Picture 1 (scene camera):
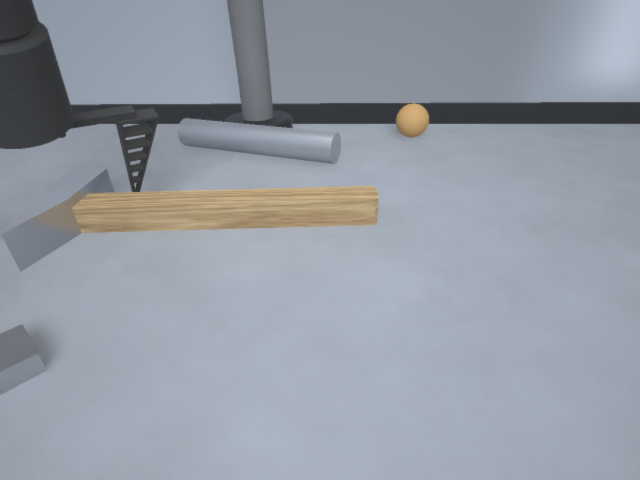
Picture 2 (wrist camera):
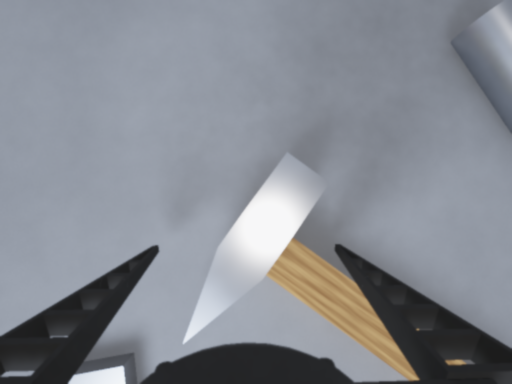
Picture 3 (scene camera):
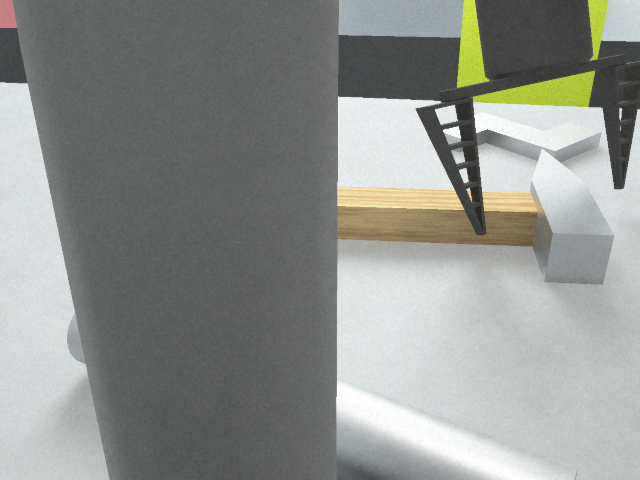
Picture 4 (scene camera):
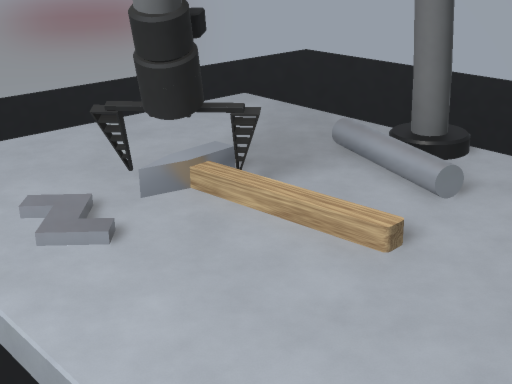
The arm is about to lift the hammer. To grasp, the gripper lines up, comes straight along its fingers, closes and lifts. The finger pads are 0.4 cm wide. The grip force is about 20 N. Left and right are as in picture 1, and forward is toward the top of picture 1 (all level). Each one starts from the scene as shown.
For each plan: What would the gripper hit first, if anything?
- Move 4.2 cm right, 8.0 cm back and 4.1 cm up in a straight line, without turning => The hammer
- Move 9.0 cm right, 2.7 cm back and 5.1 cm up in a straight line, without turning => Nothing
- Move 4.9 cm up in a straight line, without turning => Nothing
